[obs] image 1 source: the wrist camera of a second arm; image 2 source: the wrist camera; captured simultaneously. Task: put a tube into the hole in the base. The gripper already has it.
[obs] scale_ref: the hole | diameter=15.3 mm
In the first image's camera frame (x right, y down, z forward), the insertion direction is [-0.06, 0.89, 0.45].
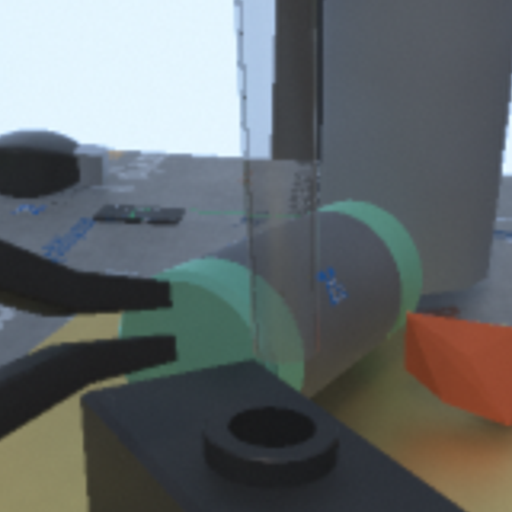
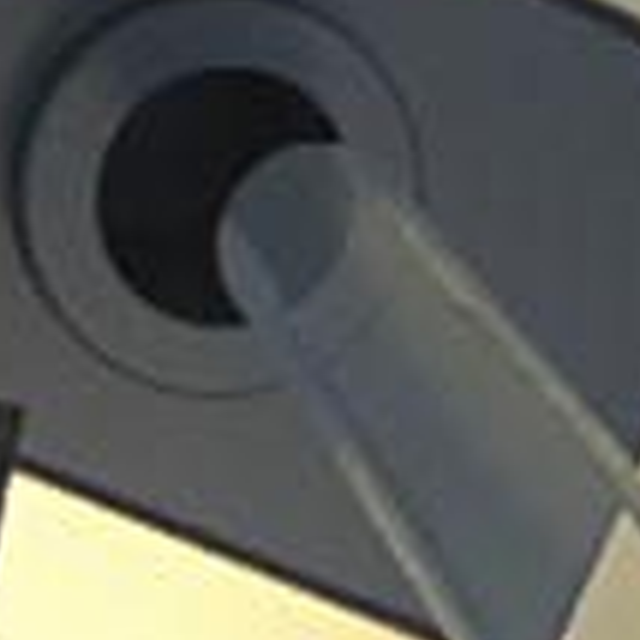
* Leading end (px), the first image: [285, 348]
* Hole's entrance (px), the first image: [272, 426]
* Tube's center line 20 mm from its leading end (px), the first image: [282, 231]
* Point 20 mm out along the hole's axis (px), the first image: [276, 317]
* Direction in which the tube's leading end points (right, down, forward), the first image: [0.01, 0.85, 0.52]
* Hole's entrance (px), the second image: [226, 197]
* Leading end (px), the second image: [317, 241]
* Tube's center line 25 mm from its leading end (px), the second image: [425, 389]
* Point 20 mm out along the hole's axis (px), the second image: [302, 263]
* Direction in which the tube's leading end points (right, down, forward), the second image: [-0.28, -0.26, 0.92]
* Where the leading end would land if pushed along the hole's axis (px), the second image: [259, 193]
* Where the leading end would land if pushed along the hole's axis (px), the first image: [282, 429]
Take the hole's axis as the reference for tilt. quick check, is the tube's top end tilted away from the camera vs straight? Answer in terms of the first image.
no
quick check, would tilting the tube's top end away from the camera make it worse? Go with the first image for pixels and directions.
no
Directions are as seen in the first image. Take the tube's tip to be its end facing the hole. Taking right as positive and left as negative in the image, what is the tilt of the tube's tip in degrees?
4°
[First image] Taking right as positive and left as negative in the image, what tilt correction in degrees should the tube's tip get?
-4°
